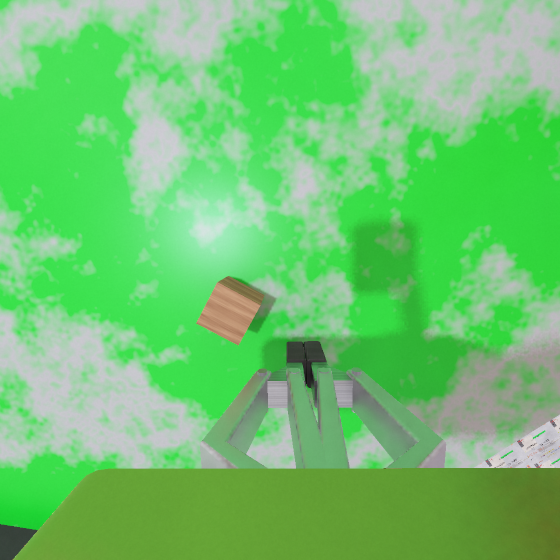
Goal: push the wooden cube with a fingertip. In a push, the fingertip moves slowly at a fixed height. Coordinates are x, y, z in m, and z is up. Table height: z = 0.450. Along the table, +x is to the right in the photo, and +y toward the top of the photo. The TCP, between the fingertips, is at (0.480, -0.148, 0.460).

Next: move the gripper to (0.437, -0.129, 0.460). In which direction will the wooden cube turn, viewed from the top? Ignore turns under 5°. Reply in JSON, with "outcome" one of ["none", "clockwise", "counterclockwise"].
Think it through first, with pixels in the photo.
The push goes from (303, 353) to (234, 324).
In the photo, it goes mostly left.
The center of mass is at (233, 308).
The push's line passes below the center of mass.
Pushing left, below the center of mass, turns it clockwise.
Answer: {"outcome": "clockwise"}

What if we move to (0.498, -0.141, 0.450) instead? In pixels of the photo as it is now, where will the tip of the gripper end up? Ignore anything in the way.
(329, 338)

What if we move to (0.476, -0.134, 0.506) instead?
(300, 371)

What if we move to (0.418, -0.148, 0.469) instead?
(201, 359)
